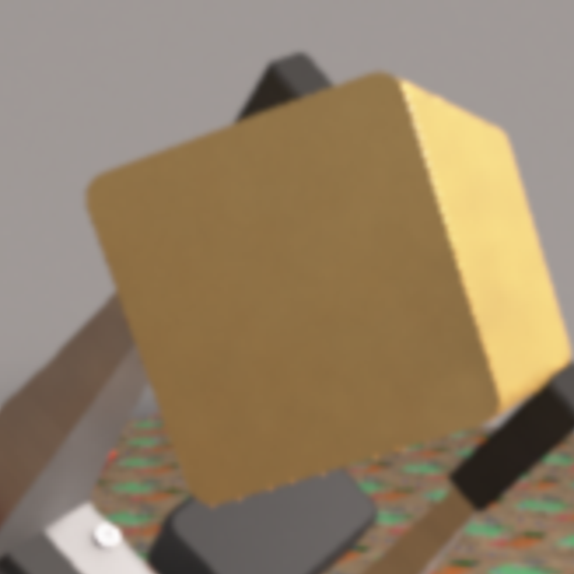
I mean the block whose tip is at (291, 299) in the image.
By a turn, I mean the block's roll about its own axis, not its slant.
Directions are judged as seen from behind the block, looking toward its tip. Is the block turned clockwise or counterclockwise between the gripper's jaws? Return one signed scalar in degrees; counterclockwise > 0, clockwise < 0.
25.0
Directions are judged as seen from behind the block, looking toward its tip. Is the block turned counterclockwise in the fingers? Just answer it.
yes
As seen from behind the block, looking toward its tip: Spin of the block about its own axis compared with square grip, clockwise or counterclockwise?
counterclockwise
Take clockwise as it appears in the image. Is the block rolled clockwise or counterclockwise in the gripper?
clockwise
